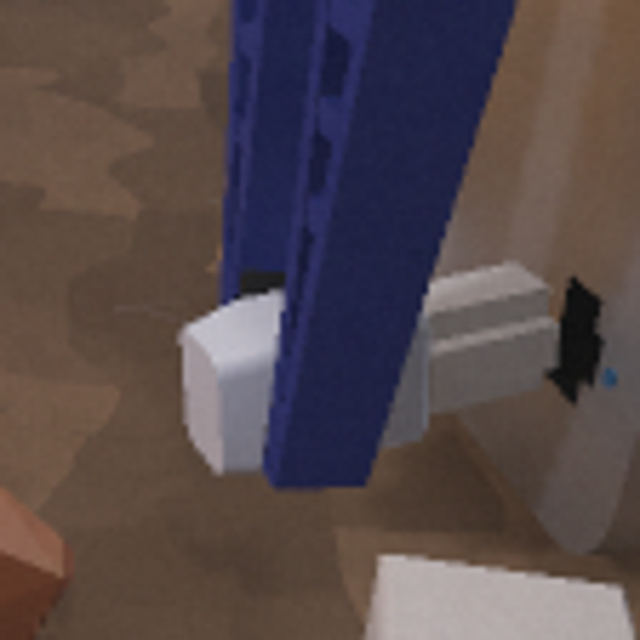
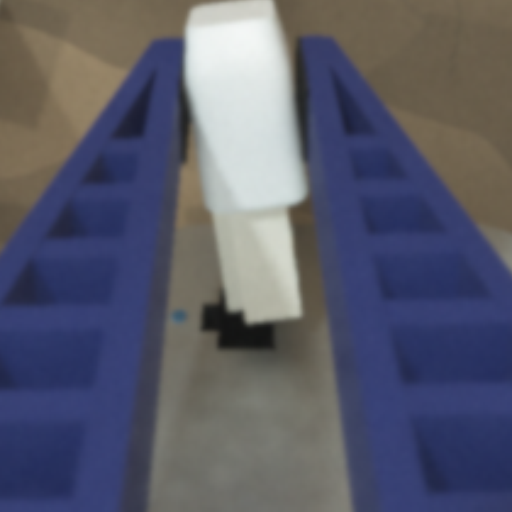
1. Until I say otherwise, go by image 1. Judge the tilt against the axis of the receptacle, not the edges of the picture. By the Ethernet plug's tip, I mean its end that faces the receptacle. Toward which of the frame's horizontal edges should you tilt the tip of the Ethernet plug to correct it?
Toward the bottom edge
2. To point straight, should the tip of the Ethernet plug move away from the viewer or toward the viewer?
toward
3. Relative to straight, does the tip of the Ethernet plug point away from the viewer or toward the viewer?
away
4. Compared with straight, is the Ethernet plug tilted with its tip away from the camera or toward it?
It's tilted with its tip away from the camera.
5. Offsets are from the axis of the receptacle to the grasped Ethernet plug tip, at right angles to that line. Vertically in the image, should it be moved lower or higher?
Lower
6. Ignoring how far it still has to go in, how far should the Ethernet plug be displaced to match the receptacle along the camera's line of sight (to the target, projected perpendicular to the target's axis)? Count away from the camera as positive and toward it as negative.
-3 mm
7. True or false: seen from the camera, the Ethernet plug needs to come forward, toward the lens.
True
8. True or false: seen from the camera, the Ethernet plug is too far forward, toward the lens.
False
